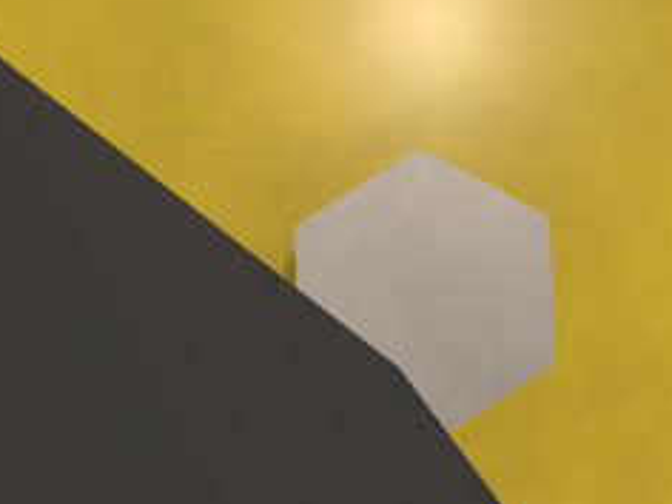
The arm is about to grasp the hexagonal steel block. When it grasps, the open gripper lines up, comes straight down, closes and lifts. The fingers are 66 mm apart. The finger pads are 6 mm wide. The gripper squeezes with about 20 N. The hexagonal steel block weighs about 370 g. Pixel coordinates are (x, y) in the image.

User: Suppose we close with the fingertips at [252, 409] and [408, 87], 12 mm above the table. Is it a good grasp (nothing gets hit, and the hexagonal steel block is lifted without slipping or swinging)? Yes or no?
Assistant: No
